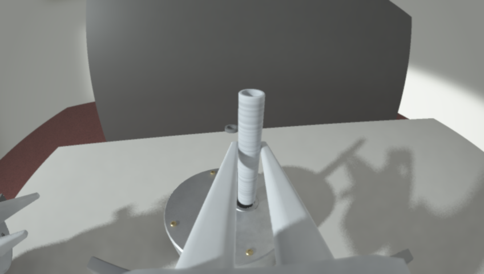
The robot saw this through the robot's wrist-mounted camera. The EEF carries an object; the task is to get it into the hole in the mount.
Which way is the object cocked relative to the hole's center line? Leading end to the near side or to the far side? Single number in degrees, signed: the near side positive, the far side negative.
-5
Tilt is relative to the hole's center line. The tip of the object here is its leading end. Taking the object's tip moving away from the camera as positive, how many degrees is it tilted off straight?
5°
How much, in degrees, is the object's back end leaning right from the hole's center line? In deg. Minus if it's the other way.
0
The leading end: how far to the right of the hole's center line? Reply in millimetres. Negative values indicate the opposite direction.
+1.2
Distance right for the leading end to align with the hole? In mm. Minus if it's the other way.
-1.2
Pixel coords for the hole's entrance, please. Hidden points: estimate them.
[245, 201]
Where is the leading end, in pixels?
[246, 198]
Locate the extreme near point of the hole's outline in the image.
[244, 207]
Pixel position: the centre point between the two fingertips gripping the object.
[249, 143]
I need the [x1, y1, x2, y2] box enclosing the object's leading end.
[238, 191, 255, 204]
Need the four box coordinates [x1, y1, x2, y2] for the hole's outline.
[236, 194, 253, 207]
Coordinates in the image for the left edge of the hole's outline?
[236, 200]
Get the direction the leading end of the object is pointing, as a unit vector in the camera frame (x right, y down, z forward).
[-0.02, 0.84, 0.55]
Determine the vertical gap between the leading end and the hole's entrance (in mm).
4.5 mm
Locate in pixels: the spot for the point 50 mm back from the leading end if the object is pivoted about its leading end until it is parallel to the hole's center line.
[248, 147]
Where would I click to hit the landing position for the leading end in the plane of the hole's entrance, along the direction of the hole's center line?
[246, 201]
